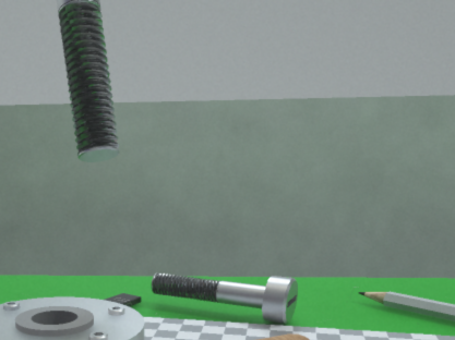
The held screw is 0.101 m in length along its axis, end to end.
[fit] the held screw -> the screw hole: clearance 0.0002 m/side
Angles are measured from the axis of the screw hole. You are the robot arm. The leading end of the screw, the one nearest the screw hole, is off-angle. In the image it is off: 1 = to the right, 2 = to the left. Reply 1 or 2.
1
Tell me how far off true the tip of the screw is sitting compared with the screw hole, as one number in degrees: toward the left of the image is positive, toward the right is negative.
-6°
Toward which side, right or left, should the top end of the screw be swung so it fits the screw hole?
right
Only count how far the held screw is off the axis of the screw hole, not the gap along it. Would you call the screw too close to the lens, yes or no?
No
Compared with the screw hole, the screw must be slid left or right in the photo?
Left
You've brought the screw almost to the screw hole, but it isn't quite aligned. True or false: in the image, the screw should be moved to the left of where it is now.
True
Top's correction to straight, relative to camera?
20° toward the camera.
